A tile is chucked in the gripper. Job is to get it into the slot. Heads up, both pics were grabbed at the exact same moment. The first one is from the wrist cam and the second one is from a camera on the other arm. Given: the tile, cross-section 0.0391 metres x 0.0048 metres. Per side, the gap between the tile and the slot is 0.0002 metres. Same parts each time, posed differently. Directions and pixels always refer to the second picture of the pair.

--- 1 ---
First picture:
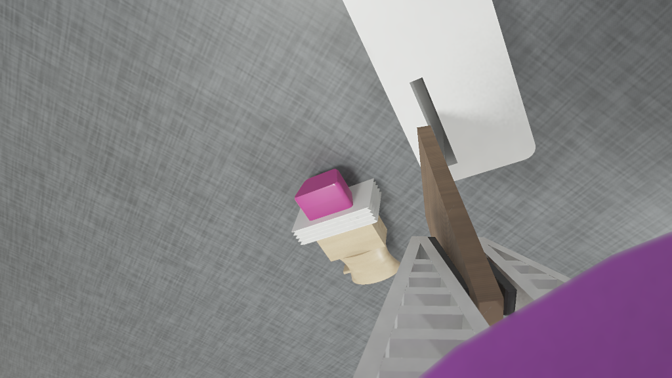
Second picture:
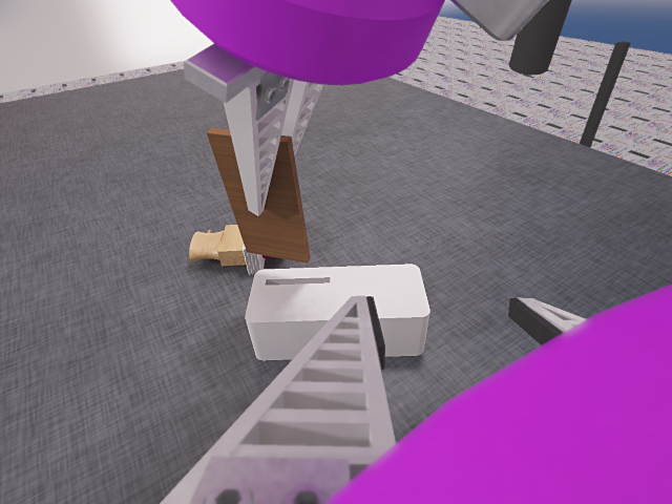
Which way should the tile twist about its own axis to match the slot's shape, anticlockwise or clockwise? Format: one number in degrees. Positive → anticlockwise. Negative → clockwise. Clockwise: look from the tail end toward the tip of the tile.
17
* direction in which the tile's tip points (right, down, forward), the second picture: [0.06, 0.66, 0.75]

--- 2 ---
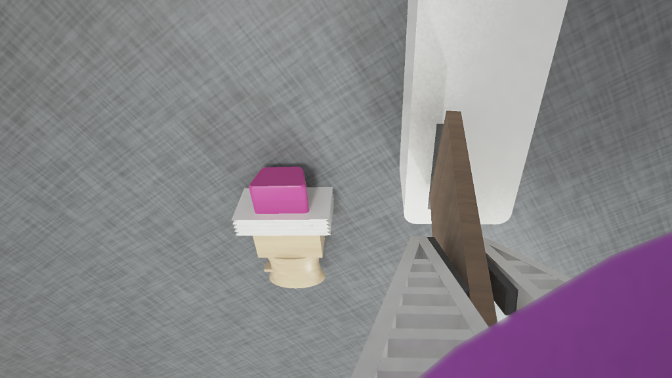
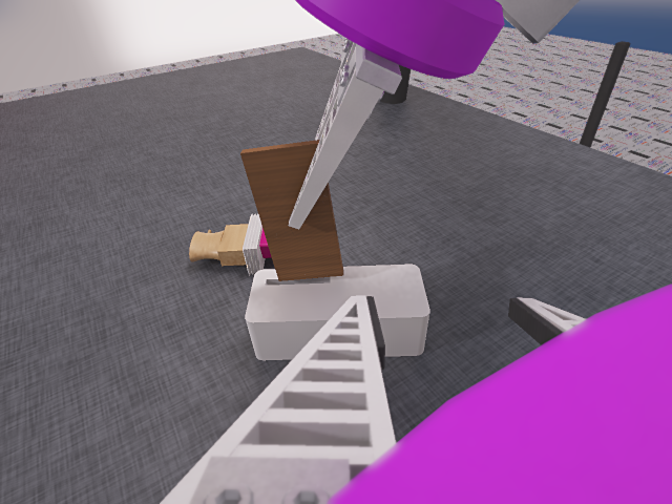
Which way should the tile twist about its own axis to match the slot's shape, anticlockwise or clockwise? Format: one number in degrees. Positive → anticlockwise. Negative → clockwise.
3
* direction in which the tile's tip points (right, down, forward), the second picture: [0.15, 0.80, 0.57]

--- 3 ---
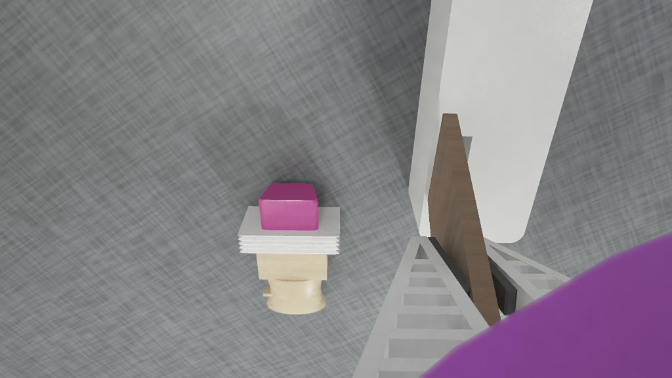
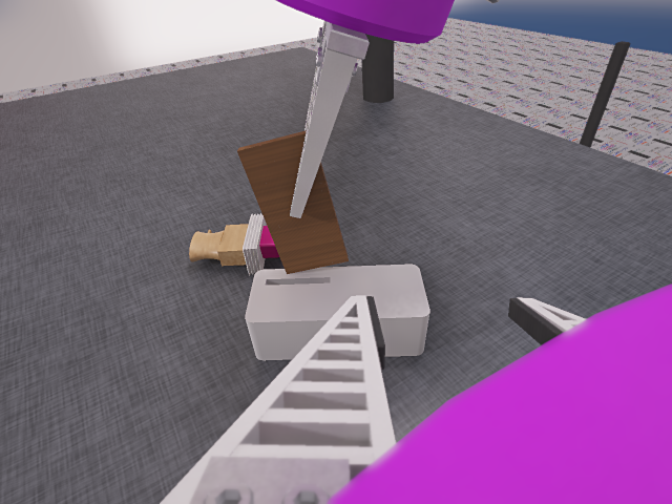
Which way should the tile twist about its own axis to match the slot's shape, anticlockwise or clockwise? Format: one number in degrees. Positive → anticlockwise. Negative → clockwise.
-1
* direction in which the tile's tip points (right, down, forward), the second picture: [0.24, 0.80, 0.55]

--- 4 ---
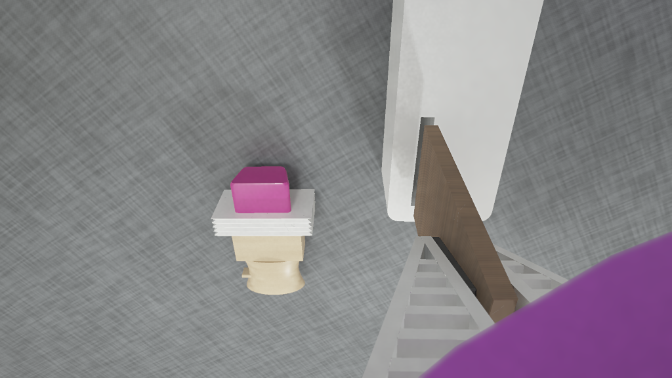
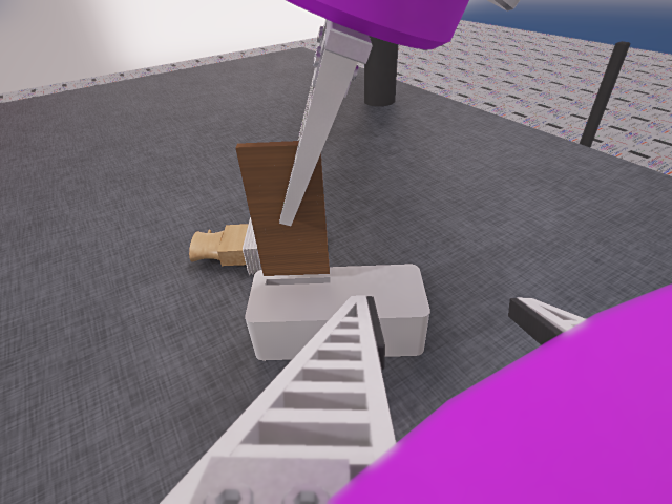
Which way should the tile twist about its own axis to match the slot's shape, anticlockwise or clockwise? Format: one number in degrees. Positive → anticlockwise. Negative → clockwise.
0
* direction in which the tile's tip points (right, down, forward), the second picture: [0.04, 0.77, 0.63]

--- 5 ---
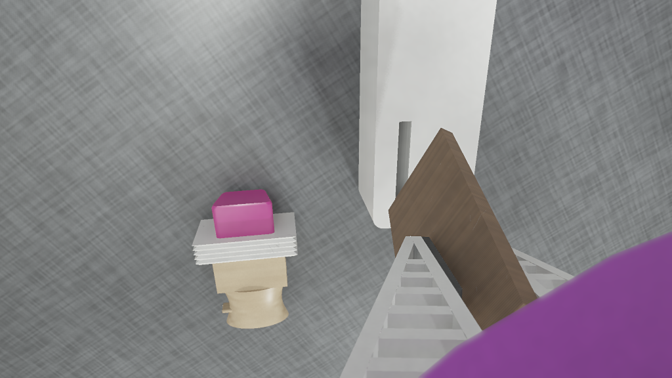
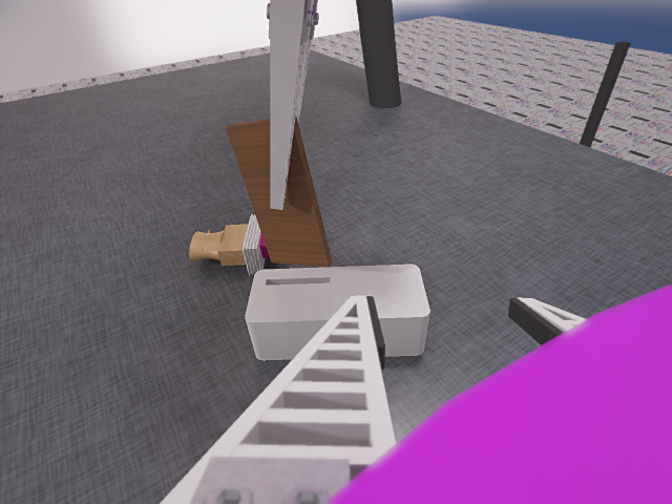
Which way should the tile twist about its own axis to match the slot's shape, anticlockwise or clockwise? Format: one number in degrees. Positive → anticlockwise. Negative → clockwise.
24
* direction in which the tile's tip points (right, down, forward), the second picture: [0.20, 0.85, 0.49]

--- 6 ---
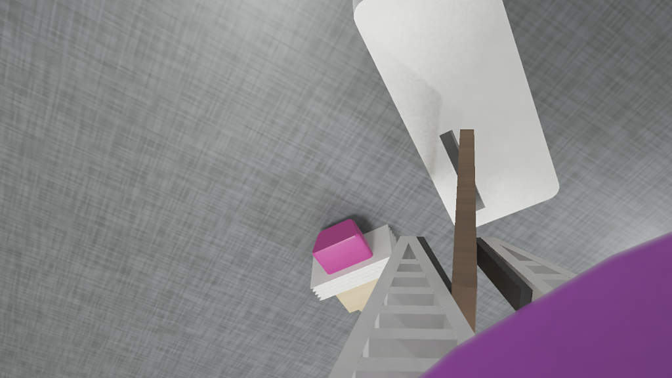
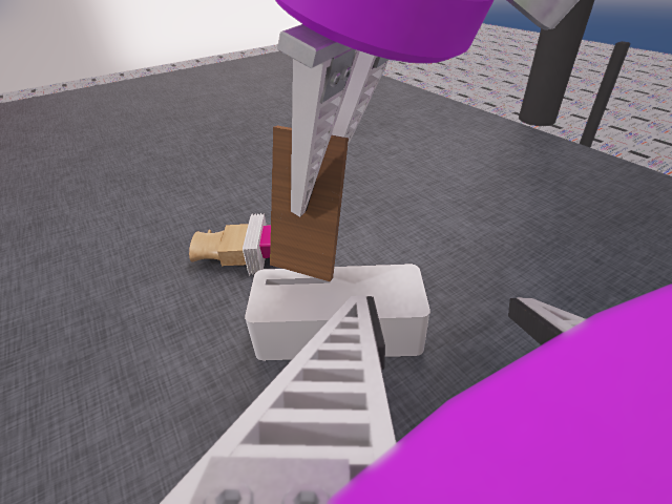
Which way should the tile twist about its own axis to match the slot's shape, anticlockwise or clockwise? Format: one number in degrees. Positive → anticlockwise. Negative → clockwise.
21
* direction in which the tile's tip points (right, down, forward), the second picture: [-0.10, 0.88, 0.46]
